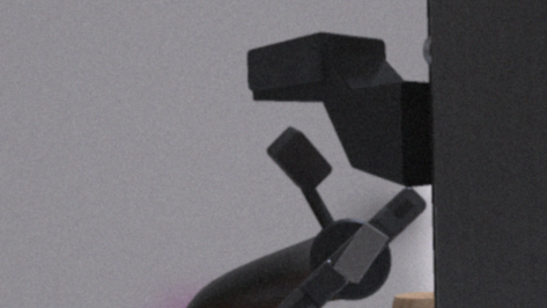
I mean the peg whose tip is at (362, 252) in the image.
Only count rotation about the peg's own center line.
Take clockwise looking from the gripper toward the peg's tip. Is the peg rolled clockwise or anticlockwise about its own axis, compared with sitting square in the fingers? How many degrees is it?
Clockwise, 12°
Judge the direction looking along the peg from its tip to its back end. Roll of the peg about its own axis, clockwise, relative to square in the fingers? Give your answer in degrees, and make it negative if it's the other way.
-12
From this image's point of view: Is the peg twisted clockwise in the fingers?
No
